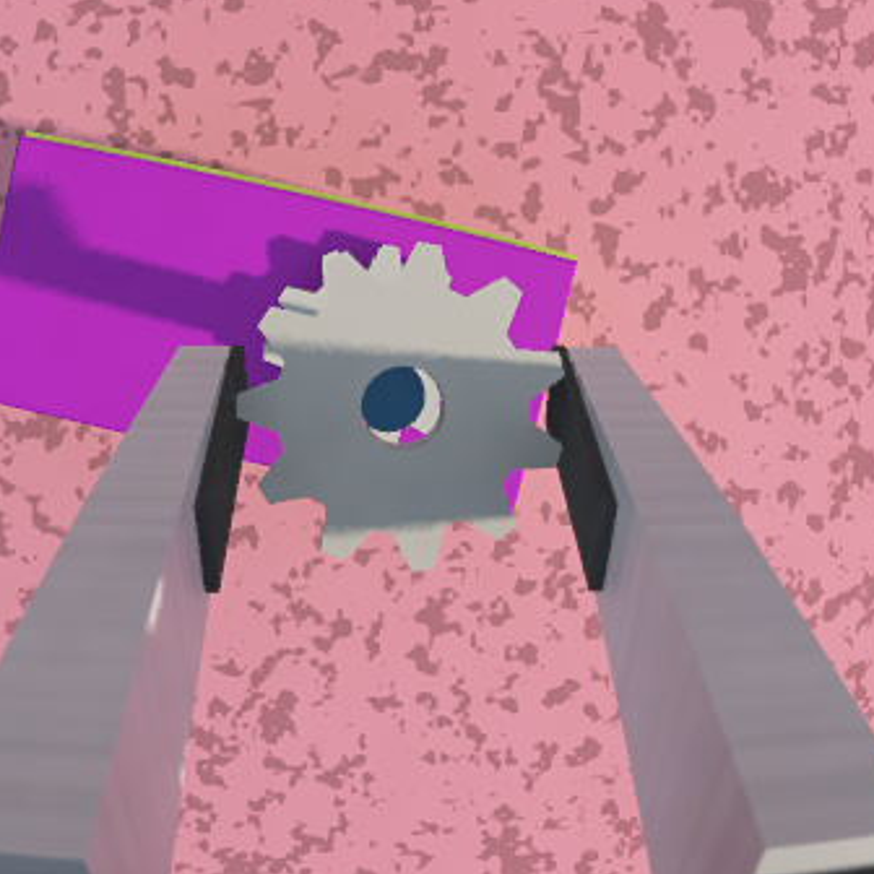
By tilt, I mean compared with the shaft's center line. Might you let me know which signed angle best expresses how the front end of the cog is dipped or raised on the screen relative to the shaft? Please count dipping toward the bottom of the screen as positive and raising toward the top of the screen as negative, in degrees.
+5°

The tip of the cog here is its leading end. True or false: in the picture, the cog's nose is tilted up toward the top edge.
False

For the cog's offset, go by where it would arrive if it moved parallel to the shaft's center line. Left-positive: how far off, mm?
-1 mm

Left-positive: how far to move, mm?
1 mm
